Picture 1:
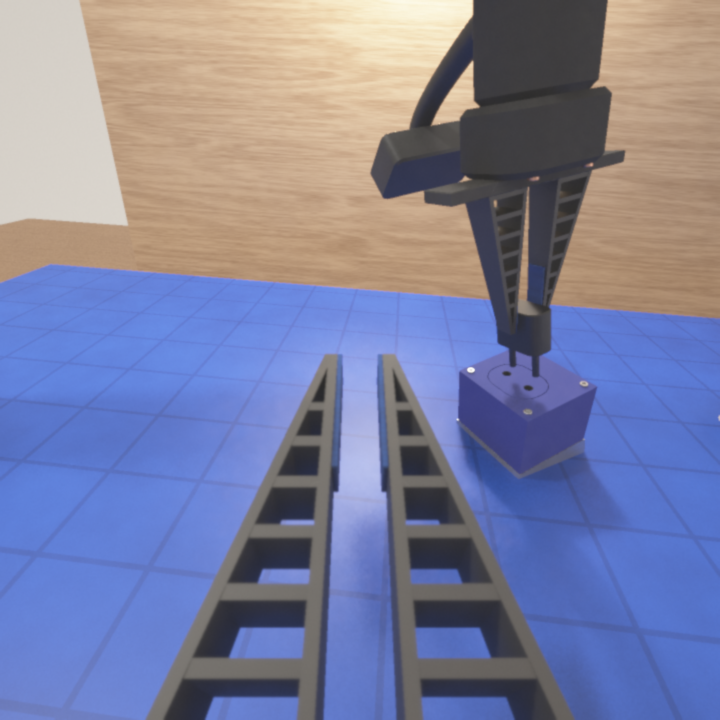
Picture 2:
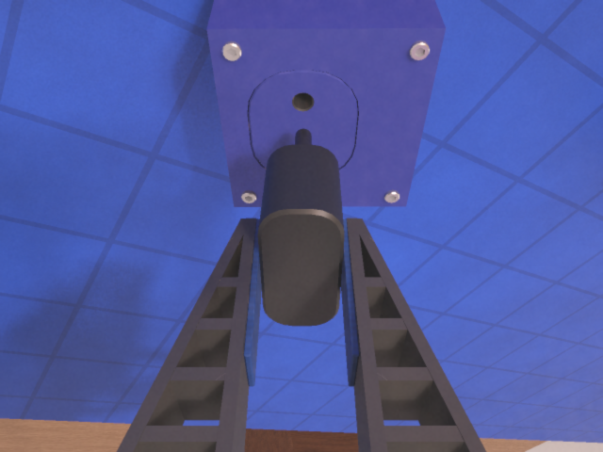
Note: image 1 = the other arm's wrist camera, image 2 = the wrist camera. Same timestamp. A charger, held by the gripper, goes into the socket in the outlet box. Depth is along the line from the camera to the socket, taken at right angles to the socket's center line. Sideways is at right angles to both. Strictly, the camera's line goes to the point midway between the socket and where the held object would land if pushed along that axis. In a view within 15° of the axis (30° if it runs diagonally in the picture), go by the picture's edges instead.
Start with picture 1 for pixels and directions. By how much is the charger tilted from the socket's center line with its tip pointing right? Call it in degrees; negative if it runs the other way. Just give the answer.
+8

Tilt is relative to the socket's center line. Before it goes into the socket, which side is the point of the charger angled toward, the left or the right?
It's angled toward the right.

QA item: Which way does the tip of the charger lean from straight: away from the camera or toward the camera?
The tip leans 6° toward the camera.

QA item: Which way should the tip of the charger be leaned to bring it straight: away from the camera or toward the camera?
The tip should be leaned 6° away from the camera.

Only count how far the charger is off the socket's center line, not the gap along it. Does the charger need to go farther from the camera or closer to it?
Farther from the camera, by 3 mm.

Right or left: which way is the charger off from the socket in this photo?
It's off to the right.

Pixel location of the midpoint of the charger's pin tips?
[524, 371]

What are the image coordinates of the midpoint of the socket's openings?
[517, 380]

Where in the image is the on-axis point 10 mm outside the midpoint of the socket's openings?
[518, 368]

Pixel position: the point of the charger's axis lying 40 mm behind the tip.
[522, 312]

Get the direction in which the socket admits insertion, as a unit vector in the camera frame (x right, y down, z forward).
[0.11, 0.83, 0.55]

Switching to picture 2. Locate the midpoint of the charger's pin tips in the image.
[303, 165]

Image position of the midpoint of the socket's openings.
[303, 130]

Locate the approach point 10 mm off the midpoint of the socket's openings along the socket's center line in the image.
[303, 153]

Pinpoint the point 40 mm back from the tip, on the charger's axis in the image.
[301, 264]

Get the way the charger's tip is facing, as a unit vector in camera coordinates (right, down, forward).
[0.01, -0.63, 0.78]

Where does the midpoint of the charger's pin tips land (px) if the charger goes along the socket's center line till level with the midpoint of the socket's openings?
[303, 142]

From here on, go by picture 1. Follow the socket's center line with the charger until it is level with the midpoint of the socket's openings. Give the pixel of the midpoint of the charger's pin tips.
[522, 383]
